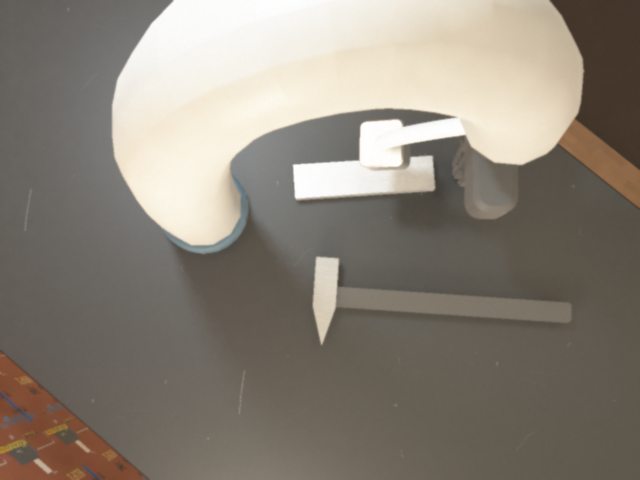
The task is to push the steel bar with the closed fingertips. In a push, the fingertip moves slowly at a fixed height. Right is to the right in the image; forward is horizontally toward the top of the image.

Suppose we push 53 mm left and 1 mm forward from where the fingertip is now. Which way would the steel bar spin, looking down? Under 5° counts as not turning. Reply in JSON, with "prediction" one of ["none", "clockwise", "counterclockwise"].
{"prediction": "none"}
